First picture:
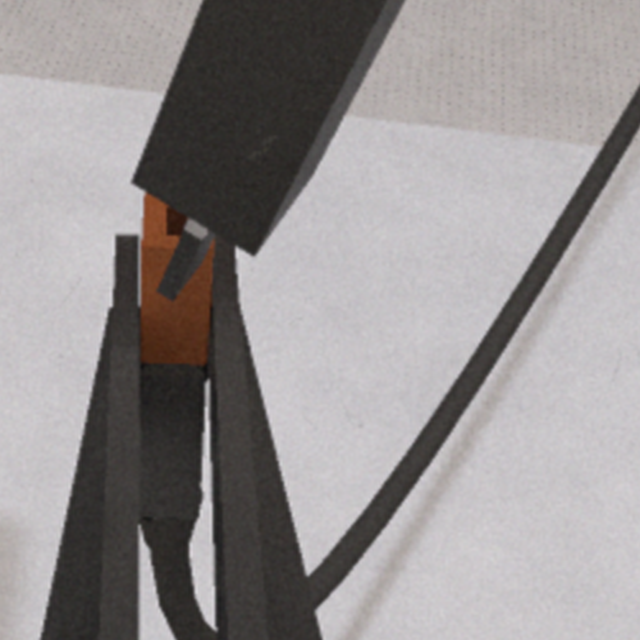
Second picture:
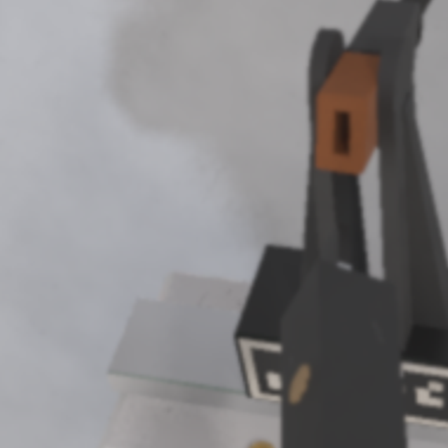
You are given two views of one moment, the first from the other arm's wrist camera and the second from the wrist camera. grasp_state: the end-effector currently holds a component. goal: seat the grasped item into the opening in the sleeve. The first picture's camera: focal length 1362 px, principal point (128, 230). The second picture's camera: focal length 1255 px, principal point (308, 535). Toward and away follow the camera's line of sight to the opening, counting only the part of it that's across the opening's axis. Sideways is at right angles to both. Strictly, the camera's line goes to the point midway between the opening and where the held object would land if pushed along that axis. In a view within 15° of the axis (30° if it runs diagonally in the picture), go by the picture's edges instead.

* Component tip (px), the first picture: (178, 279)
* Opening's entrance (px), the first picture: (177, 217)
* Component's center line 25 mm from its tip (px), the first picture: (290, 37)
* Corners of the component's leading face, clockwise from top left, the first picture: (184, 255), (200, 265), (172, 303), (155, 292)
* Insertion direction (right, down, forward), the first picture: [-0.01, 0.84, 0.55]
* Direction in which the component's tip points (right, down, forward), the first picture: [-0.27, 0.66, 0.70]
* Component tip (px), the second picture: (334, 237)
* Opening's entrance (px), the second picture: (341, 134)
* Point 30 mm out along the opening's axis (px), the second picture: (272, 259)
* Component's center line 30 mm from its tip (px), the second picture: (341, 420)
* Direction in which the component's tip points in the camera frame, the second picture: [-0.02, -0.82, 0.57]
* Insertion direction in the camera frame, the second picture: [0.26, -0.66, 0.71]
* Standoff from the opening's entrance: 2.3 mm
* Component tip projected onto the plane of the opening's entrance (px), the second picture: (338, 228)
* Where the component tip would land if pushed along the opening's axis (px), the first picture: (177, 302)
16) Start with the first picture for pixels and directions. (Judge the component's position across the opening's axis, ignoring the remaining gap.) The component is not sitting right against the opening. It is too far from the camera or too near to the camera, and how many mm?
Too near to the camera, by 12.6 mm.
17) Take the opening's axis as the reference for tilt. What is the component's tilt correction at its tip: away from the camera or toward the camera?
The tip needs 13° toward the camera.
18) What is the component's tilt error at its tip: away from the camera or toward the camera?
The tip is off by 13° away from the camera.
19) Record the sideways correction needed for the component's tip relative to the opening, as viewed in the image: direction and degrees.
Right, 16°
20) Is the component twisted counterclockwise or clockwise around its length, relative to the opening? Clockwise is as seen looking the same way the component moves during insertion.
Clockwise
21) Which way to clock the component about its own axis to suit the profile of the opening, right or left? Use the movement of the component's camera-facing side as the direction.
Right
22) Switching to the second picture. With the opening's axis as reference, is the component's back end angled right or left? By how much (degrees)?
Right, 19 degrees
